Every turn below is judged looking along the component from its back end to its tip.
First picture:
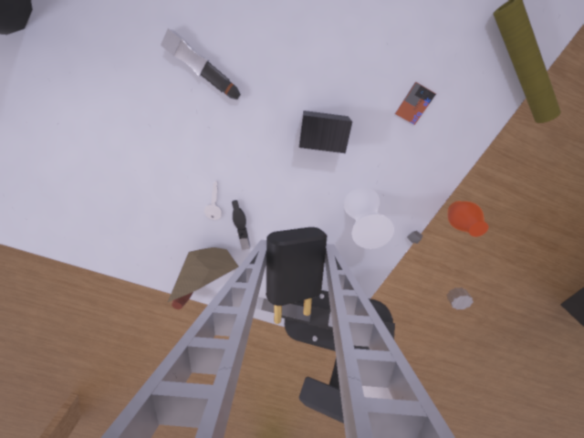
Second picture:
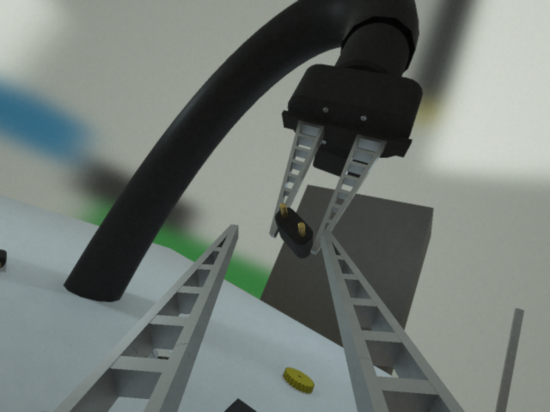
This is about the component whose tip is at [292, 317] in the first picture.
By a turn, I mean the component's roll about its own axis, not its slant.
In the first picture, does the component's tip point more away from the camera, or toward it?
Away
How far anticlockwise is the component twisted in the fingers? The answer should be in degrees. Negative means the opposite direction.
27
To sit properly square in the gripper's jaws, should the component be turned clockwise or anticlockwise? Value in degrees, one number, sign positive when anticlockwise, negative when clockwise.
-27
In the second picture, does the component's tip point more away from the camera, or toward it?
Toward
